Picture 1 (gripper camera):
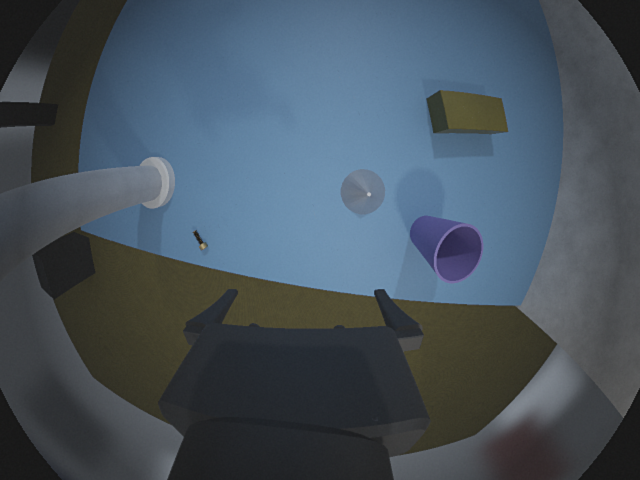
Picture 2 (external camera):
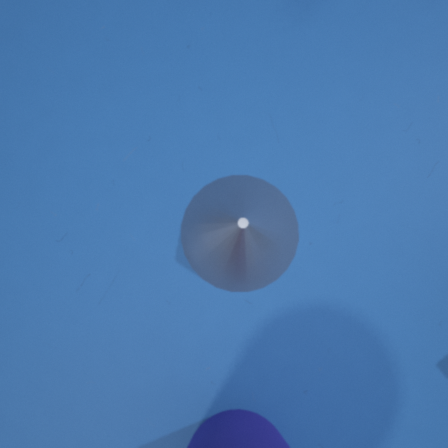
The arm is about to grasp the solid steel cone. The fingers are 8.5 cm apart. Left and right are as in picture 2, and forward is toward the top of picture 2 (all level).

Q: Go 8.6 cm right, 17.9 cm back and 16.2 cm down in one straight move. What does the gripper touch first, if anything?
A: The cup
